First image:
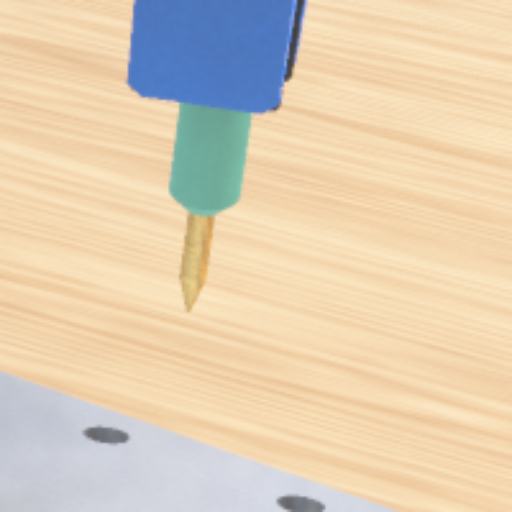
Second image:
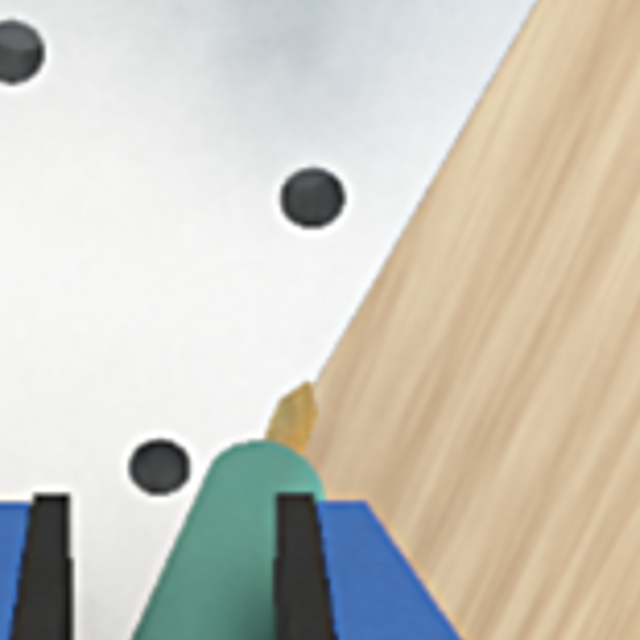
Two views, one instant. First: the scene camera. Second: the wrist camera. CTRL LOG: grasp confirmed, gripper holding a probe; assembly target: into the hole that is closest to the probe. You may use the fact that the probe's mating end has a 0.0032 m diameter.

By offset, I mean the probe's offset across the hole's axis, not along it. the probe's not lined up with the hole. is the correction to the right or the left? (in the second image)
to the right
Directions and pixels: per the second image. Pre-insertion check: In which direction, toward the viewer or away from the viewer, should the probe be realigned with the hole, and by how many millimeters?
Toward the viewer, 7.4 mm
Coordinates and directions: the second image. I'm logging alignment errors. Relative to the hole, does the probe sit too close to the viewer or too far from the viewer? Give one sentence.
It sits too far from the viewer.
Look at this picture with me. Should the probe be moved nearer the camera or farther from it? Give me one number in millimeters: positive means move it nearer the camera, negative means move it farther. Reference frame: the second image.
+7.4 mm
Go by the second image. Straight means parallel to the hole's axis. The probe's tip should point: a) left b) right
a
